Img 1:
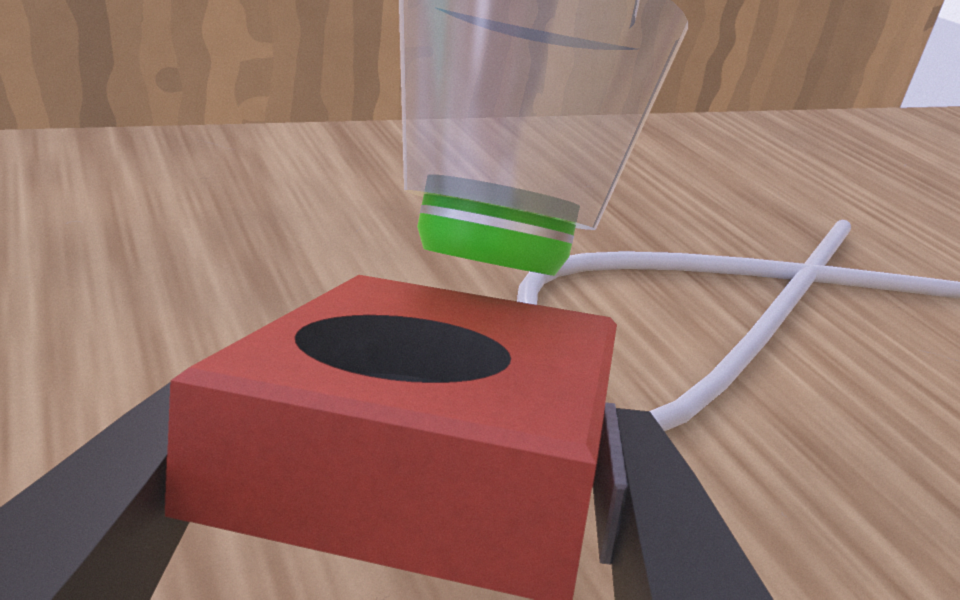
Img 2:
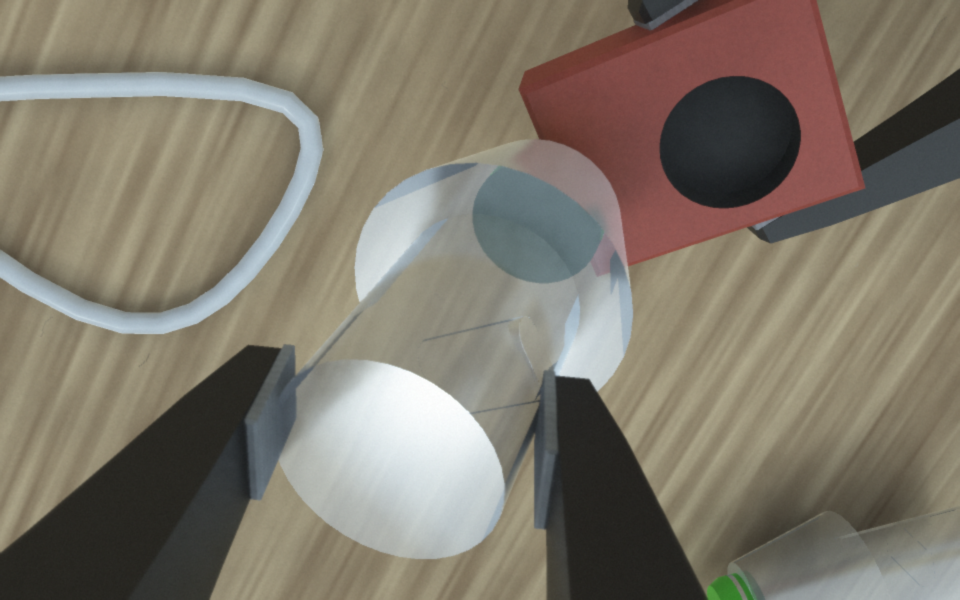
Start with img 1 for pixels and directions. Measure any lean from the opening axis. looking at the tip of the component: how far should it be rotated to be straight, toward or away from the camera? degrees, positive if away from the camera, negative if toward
+10°
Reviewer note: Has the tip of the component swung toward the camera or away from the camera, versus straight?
The tip has swung 10° toward the camera.
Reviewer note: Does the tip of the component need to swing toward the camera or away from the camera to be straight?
The tip needs to swing 10° away from the camera.
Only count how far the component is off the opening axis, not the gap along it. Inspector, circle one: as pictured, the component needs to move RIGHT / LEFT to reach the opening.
Left
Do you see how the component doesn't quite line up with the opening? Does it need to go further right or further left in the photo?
It needs to go further left.
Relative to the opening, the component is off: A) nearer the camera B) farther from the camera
B
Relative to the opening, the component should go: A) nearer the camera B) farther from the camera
A
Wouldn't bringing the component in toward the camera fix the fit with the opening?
Yes
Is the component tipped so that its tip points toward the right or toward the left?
Its tip points toward the left.
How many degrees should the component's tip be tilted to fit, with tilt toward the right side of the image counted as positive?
4°
